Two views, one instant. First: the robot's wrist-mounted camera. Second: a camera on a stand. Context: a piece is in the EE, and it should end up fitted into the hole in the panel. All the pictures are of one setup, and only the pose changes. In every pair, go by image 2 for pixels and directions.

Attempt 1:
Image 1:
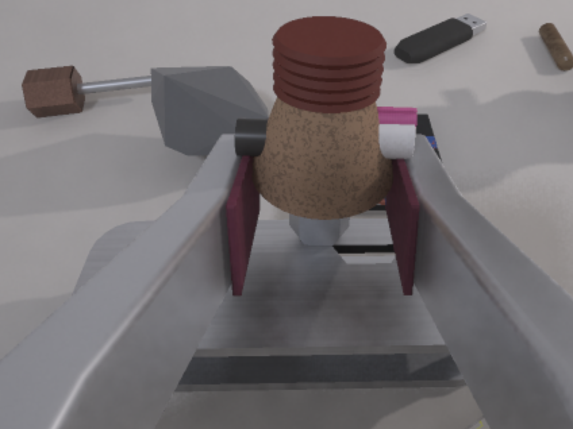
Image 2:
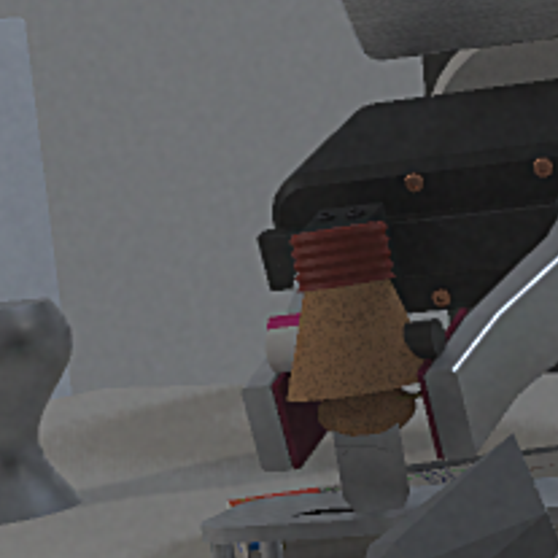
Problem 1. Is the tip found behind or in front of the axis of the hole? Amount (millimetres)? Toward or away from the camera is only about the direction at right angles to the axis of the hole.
in front, 8.4 mm
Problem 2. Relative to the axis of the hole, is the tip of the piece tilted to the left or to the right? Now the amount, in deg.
right, 2°
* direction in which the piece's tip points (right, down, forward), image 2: [0.16, 0.99, -0.01]

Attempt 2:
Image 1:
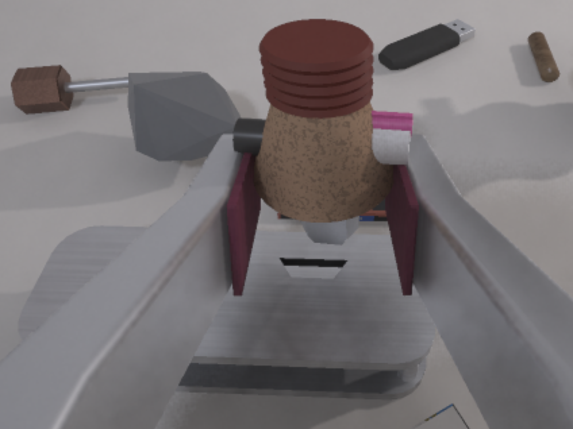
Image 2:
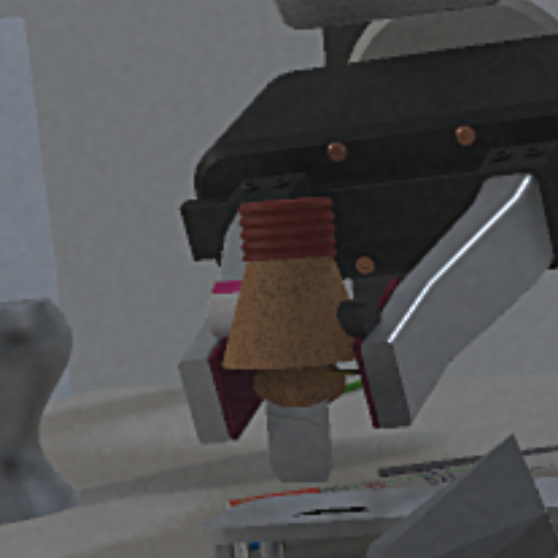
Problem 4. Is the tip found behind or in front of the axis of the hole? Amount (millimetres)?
in front, 2.0 mm
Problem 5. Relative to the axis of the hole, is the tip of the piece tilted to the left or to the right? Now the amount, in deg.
left, 3°
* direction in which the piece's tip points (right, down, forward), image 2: [0.08, 1.00, 0.02]

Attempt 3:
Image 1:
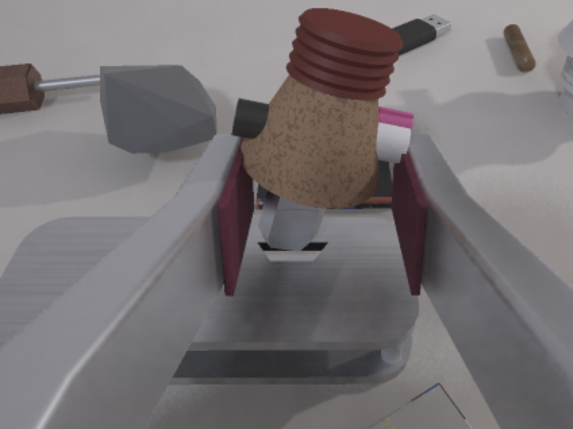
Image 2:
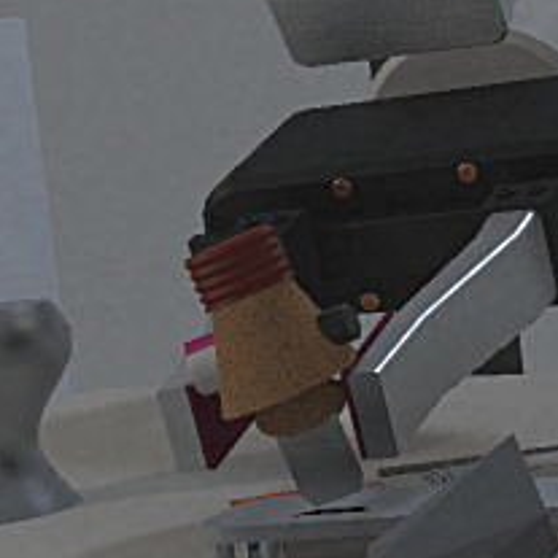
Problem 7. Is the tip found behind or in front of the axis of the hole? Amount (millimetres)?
in front, 0.4 mm
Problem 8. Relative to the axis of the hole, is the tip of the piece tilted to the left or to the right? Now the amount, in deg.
right, 17°
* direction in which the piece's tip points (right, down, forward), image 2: [0.41, 0.91, 0.05]
